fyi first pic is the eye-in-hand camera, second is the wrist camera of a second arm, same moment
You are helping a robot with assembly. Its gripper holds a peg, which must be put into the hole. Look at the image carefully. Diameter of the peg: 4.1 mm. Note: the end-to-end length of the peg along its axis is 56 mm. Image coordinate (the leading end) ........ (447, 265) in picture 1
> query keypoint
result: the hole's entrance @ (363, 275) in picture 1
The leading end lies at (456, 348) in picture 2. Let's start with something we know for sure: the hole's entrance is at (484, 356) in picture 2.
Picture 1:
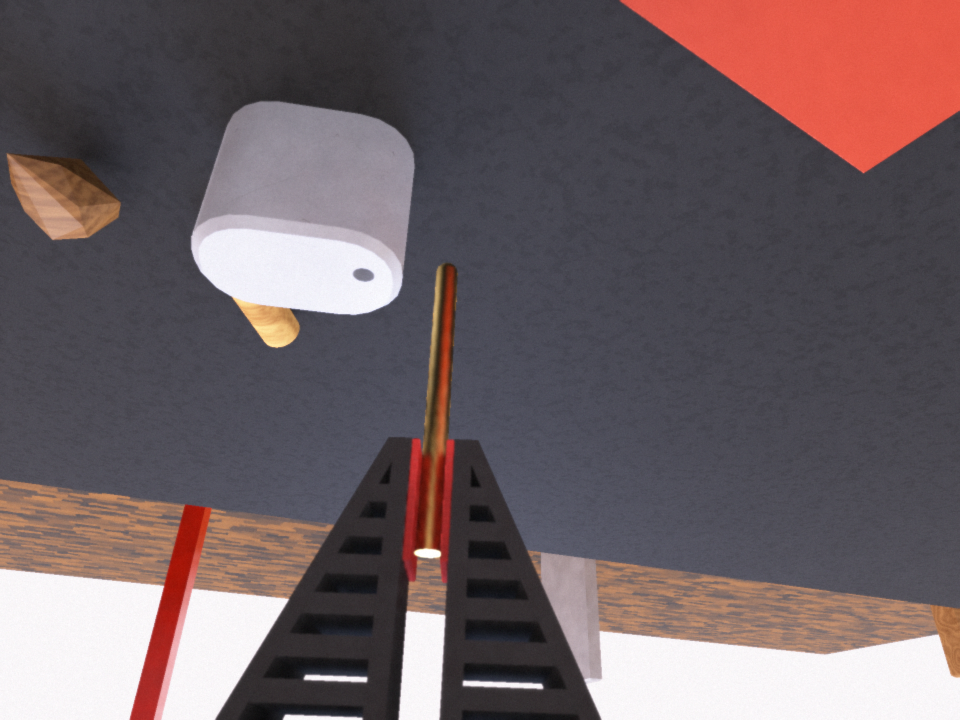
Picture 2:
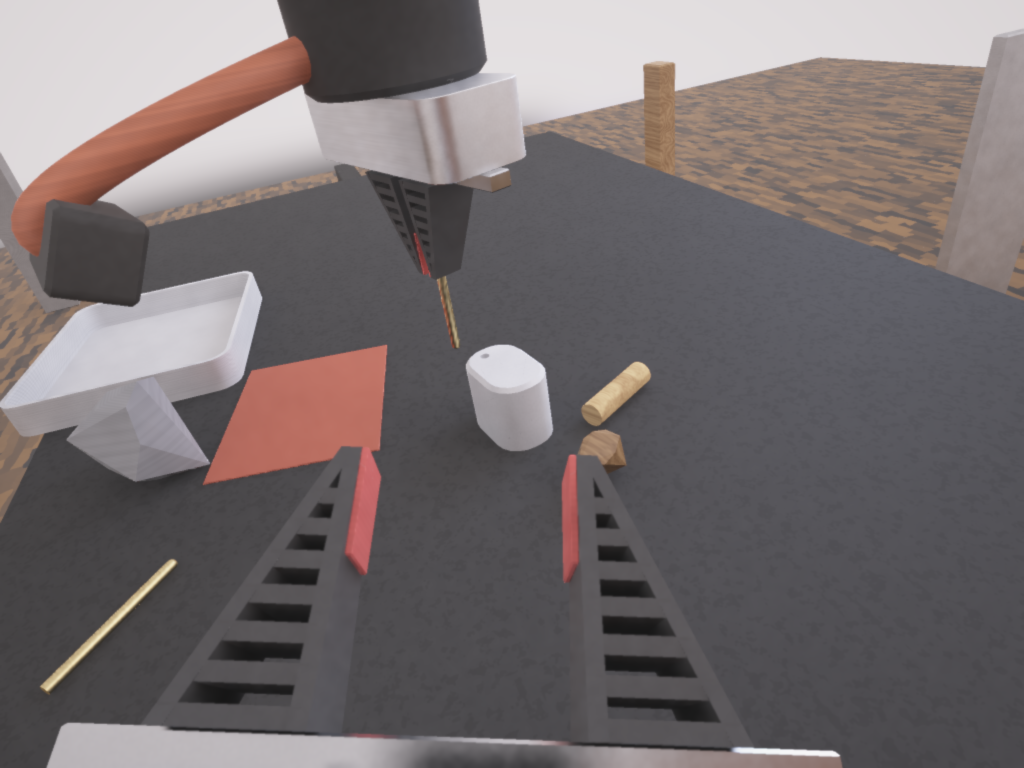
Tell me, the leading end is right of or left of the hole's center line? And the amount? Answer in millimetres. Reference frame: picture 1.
Right, 16.1 mm
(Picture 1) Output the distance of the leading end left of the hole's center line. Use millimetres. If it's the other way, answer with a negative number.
-16.1
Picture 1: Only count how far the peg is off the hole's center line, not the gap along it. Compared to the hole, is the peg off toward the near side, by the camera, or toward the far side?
Toward the near side, 6.5 mm.
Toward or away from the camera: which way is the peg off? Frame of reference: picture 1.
Toward the camera
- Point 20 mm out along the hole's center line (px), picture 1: (351, 360)
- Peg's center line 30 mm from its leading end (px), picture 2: (444, 290)
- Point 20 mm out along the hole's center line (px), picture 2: (477, 317)
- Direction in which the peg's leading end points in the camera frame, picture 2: [0.14, 0.83, 0.54]
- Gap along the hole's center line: 0.2 mm
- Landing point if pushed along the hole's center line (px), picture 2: (456, 348)
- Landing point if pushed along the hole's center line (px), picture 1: (447, 264)
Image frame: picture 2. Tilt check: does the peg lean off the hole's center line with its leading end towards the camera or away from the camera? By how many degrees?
0°
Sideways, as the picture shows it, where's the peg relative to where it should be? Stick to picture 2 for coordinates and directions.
Too far left
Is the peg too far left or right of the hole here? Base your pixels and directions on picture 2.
left
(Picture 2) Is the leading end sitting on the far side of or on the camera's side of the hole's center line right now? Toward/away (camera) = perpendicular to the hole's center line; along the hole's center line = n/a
Far side
